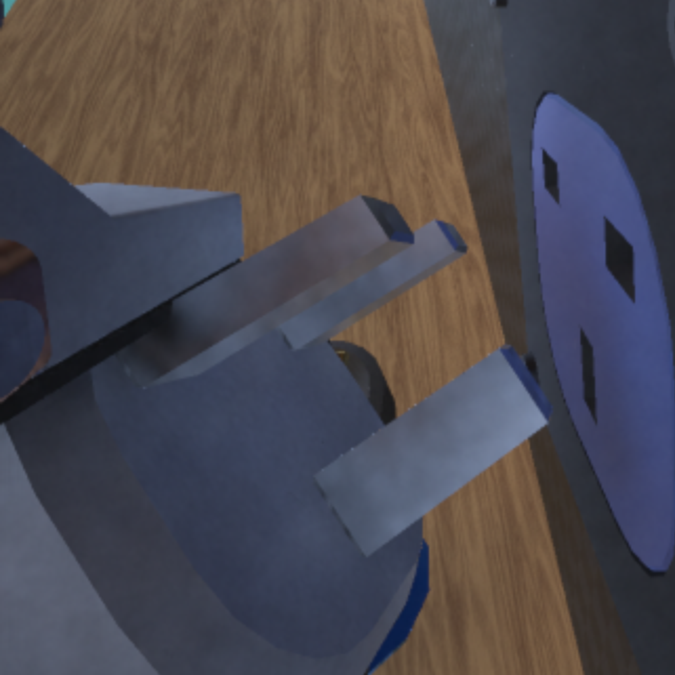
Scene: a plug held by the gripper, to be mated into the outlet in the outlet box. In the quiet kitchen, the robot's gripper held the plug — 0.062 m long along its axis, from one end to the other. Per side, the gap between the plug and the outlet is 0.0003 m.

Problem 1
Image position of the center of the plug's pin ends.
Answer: (486, 311)
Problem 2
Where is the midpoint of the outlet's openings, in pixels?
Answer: (584, 305)
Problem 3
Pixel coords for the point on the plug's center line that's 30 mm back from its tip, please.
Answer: (139, 540)
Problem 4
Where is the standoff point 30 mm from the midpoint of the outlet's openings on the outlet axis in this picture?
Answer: (163, 405)
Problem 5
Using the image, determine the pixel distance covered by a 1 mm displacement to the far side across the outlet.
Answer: 2.4
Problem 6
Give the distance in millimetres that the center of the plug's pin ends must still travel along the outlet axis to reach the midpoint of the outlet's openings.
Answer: 8.1 mm
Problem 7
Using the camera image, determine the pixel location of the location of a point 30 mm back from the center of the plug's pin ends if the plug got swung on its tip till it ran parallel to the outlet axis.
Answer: (32, 413)
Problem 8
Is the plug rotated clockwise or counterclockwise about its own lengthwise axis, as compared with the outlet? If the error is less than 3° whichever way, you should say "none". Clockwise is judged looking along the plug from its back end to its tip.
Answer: counterclockwise
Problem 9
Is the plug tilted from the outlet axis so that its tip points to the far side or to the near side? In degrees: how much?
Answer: near side, 15°
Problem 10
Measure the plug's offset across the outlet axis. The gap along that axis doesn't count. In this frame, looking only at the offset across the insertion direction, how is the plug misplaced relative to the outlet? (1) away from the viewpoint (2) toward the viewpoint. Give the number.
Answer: 1
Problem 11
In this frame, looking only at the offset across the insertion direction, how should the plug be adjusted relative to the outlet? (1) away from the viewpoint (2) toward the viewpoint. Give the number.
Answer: 2
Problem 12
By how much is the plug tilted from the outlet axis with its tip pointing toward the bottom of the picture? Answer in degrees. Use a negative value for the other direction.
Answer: -23
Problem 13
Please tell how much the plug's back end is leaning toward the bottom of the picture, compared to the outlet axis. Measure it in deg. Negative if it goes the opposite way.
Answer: +23
